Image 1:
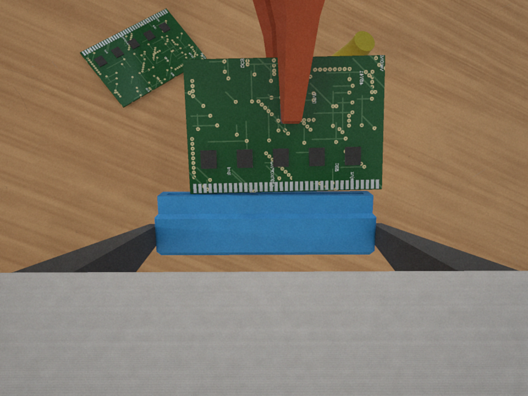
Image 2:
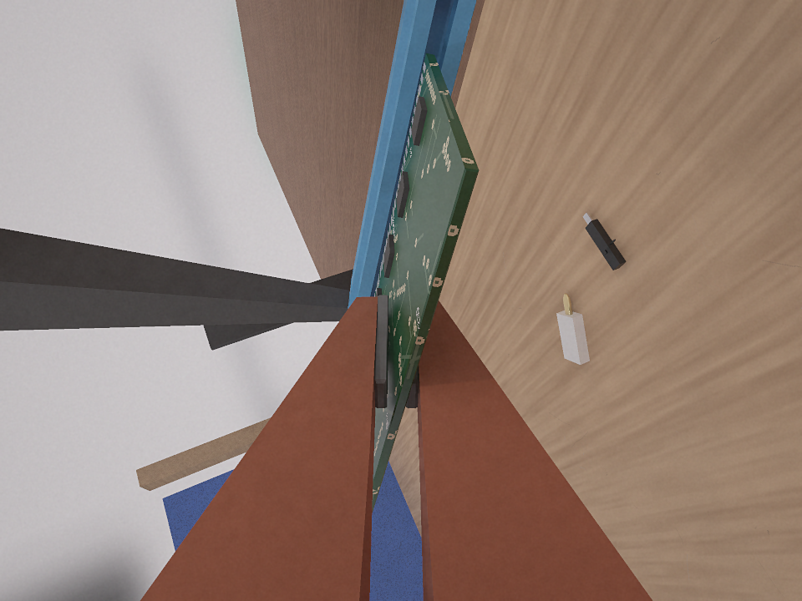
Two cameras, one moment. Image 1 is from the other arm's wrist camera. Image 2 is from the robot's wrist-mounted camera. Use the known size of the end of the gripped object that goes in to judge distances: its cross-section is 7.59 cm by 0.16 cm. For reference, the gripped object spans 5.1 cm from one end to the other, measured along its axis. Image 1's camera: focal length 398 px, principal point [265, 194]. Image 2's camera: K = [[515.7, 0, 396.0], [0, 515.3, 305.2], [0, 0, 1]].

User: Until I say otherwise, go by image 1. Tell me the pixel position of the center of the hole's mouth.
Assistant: [265, 193]
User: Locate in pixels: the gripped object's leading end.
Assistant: [286, 191]
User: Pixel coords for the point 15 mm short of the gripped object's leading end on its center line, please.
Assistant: [285, 153]
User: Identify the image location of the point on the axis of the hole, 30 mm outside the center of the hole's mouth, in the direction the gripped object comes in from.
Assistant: [265, 116]
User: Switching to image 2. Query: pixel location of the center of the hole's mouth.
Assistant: [401, 197]
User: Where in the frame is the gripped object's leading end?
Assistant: [391, 231]
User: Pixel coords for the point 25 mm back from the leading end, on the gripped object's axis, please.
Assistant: [395, 298]
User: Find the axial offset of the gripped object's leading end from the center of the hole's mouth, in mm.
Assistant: 0.9 mm
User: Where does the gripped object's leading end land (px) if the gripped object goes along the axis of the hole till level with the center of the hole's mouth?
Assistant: [391, 229]
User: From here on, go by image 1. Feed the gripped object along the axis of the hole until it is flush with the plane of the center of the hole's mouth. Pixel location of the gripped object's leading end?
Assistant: [286, 193]
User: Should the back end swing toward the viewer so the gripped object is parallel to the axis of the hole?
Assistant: Yes
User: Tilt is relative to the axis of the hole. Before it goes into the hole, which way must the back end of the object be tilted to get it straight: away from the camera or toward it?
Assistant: The back end must be tilted 1.9° toward the camera.
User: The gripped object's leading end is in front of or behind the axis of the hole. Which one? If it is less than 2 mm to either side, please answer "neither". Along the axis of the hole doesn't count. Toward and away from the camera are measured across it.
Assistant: neither
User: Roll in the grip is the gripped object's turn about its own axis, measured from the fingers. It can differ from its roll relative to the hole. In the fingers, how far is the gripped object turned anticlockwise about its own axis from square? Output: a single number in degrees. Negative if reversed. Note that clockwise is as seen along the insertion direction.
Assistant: -11.1
